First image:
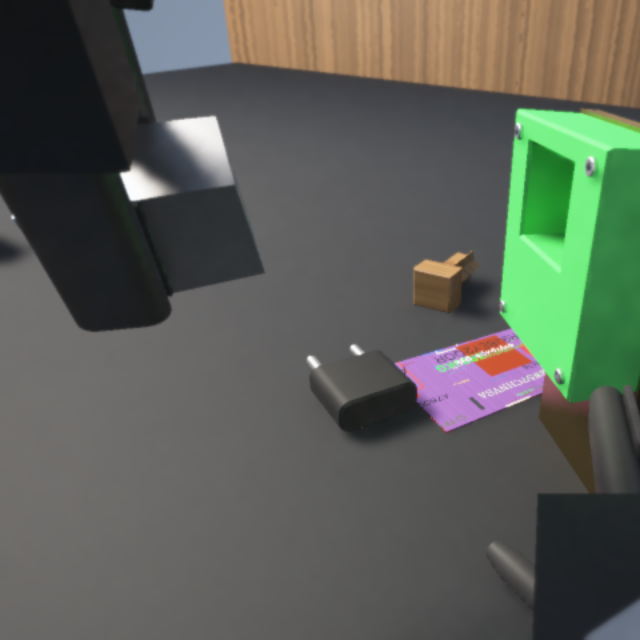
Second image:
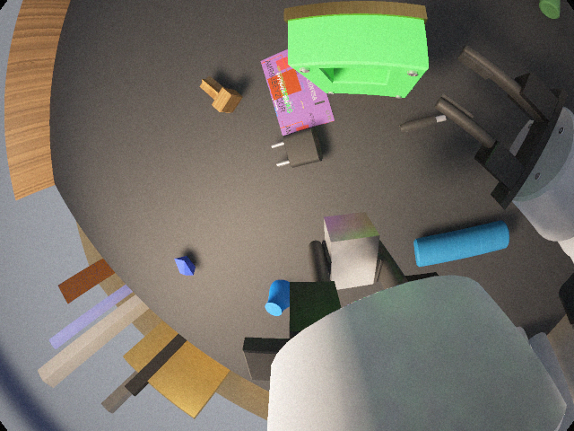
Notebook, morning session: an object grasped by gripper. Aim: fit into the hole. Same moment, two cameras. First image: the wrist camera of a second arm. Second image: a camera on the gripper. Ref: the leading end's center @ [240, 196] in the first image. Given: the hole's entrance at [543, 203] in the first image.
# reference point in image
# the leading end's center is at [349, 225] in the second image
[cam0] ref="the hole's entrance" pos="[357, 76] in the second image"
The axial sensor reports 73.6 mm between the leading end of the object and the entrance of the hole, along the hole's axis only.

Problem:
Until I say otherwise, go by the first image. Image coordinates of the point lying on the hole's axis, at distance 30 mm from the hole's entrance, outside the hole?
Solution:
[437, 204]
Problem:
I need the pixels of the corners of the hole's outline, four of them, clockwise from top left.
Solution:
[529, 142], [573, 165], [558, 268], [520, 234]
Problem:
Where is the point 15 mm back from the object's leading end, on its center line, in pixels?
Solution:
[161, 209]
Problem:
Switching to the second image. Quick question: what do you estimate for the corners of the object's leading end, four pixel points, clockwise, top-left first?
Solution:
[323, 217], [365, 211], [379, 235], [330, 242]
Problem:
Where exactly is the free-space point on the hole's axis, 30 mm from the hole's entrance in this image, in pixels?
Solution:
[356, 138]
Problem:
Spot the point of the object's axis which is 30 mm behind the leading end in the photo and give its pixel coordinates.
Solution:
[348, 268]
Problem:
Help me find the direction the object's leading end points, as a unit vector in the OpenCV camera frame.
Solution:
[-0.14, -0.87, -0.47]
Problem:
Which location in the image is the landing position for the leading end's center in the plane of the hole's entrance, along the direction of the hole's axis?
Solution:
[358, 75]
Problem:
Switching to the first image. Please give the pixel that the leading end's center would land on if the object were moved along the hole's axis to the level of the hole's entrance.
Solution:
[545, 196]
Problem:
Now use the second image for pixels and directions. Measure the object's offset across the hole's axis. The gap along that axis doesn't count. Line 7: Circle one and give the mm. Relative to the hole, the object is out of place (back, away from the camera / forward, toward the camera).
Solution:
Forward, toward the camera, 2.3 mm
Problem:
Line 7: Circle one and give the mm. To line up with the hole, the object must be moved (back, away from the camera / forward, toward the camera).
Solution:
Back, away from the camera, 2.3 mm
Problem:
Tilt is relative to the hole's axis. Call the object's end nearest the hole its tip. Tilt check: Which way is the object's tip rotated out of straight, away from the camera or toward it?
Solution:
The tip is rotated 9° toward the camera.
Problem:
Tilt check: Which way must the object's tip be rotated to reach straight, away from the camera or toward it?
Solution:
The tip must be rotated 9° away from the camera.
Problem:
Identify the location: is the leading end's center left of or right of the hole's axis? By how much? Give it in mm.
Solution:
Right, 0.4 mm
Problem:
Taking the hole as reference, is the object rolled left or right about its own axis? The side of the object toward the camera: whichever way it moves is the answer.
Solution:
Right
